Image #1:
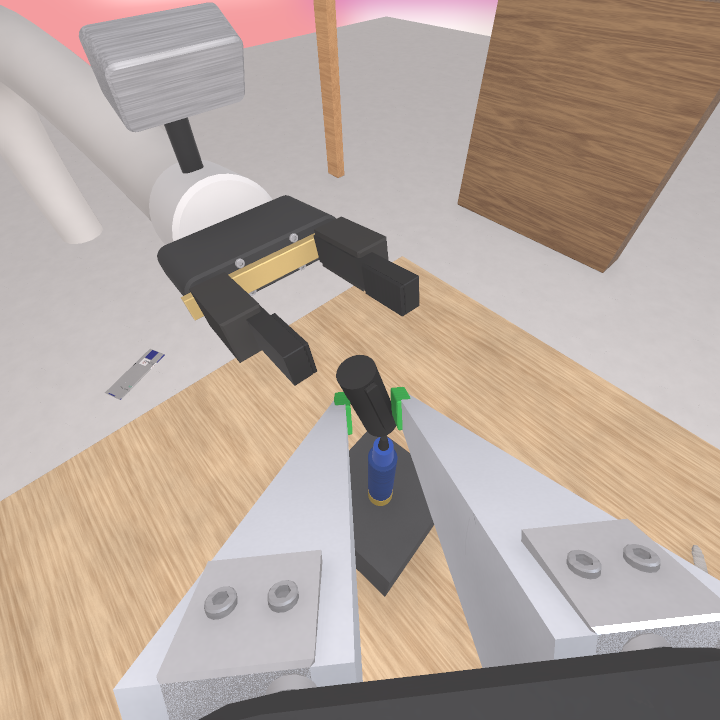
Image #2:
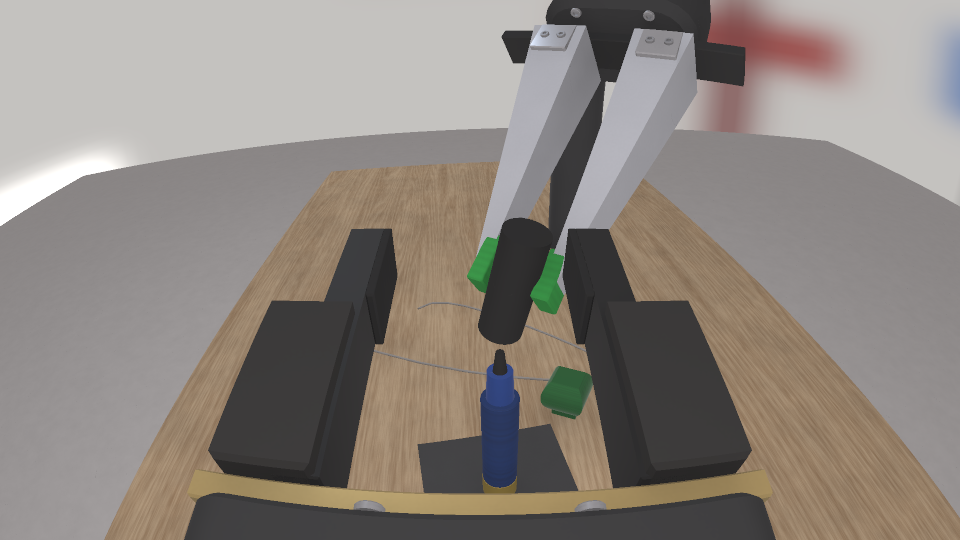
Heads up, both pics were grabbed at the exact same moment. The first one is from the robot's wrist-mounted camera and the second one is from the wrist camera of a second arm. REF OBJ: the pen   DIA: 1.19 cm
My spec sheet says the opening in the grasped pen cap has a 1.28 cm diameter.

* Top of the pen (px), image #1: (384, 437)
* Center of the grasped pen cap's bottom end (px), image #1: (380, 421)
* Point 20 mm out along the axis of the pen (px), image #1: (385, 418)
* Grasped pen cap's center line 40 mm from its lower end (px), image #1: (357, 375)
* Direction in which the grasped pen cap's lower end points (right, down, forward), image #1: [0.28, 0.59, 0.76]
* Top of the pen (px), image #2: (499, 351)
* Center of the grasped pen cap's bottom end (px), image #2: (500, 328)
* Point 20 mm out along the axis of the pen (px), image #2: (499, 308)
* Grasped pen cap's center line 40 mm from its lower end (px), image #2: (525, 239)
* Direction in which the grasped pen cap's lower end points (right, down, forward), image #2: [-0.18, 0.78, 0.60]
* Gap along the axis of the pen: 13.0 mm
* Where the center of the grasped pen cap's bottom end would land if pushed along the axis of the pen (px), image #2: (500, 356)
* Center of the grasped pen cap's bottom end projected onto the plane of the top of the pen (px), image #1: (380, 433)
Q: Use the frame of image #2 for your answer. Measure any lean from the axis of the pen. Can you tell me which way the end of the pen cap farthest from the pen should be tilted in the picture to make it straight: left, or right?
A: Left
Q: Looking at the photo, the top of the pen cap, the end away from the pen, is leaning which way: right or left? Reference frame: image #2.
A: right
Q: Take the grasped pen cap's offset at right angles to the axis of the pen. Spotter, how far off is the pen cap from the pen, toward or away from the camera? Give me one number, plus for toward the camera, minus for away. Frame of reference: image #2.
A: +3.0 mm
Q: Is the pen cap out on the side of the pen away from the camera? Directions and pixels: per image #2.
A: No
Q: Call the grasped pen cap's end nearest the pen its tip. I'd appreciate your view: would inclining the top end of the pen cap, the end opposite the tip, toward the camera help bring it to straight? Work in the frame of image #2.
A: No
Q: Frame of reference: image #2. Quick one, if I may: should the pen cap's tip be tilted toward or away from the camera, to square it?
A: Toward
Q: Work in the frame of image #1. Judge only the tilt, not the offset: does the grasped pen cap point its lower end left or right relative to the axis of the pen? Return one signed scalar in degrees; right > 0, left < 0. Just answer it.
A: 14.8
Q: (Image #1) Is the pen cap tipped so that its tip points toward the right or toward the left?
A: Its tip points toward the right.
